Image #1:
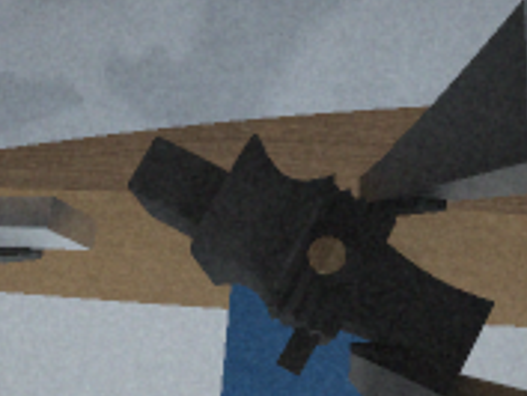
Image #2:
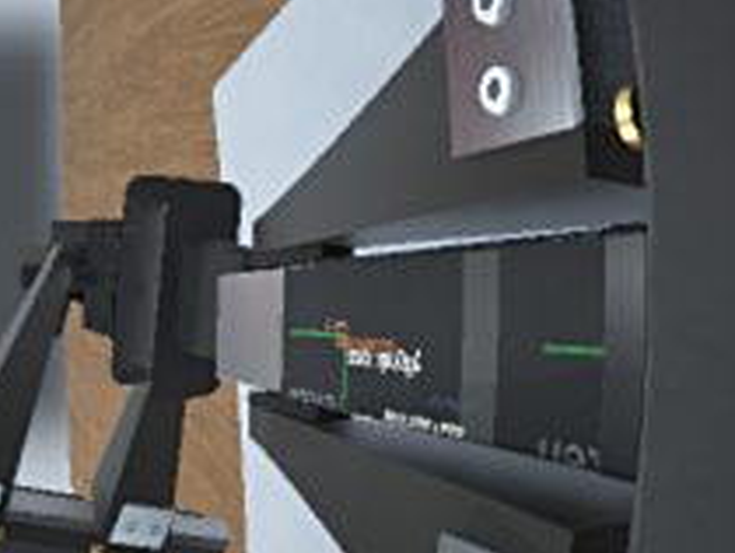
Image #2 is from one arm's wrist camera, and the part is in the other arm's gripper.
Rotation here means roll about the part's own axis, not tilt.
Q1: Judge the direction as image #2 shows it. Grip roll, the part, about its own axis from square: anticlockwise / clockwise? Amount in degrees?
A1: 10.6° anticlockwise
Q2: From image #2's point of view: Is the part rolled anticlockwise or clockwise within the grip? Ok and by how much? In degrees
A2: 10.6° anticlockwise
